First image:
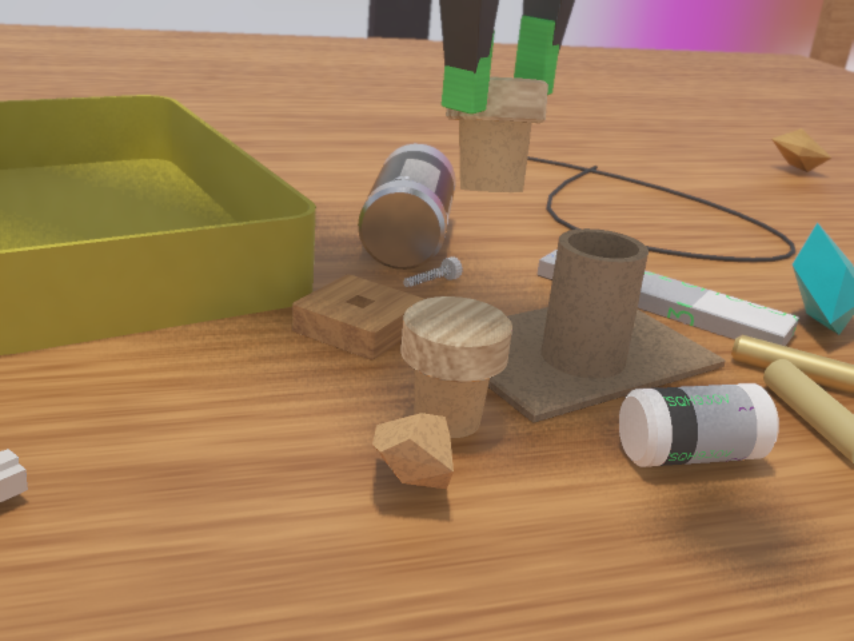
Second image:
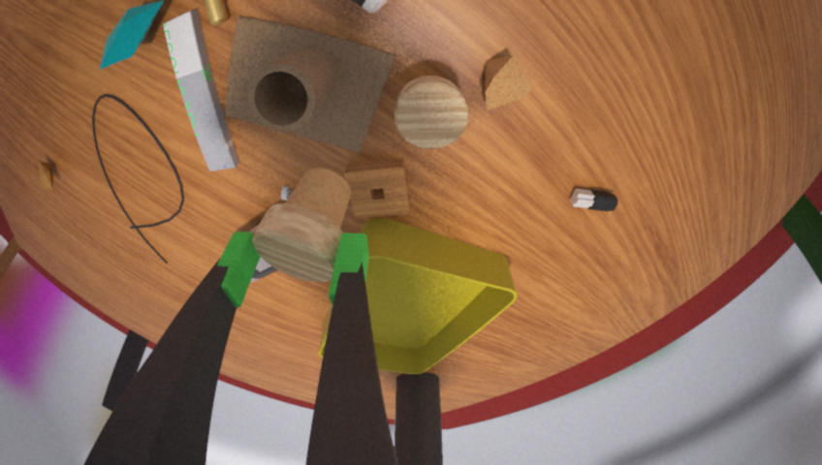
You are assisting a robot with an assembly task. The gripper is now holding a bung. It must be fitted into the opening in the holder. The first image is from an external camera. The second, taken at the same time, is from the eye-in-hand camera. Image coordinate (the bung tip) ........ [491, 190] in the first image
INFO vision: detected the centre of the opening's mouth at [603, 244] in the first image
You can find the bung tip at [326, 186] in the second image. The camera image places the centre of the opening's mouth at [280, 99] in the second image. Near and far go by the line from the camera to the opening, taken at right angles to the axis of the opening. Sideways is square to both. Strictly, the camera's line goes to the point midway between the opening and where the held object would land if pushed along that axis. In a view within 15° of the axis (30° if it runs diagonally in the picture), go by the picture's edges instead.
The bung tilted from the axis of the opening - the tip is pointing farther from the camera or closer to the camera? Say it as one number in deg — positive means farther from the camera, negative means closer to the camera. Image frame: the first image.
-14
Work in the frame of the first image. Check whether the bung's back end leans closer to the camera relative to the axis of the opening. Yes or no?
no
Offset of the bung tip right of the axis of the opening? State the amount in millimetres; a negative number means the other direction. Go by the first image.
-40.6
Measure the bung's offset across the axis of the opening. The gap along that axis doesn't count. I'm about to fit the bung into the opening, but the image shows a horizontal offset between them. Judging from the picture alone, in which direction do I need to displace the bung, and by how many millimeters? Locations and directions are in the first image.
Right, 40.6 mm.
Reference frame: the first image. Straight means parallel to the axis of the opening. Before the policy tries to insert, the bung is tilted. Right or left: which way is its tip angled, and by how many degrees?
Right, 5 degrees
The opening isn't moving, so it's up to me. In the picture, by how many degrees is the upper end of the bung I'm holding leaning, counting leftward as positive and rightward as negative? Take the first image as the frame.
5°
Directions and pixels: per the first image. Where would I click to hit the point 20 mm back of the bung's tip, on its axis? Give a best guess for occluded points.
[494, 130]
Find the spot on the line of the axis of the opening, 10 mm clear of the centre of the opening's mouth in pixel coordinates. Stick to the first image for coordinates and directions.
[608, 217]
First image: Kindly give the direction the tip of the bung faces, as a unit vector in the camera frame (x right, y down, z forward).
[-0.04, 0.98, 0.19]
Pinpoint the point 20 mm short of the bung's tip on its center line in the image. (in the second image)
[309, 224]
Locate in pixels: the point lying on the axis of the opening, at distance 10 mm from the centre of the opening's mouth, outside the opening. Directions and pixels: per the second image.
[271, 107]
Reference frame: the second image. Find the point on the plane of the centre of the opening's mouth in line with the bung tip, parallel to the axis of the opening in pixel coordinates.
[333, 169]
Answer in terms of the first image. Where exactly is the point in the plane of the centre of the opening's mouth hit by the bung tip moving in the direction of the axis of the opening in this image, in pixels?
[486, 229]
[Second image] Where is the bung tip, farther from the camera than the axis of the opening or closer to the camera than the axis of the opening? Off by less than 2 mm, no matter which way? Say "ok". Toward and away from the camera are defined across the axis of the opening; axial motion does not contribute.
farther
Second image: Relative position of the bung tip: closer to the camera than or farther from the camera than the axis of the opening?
farther
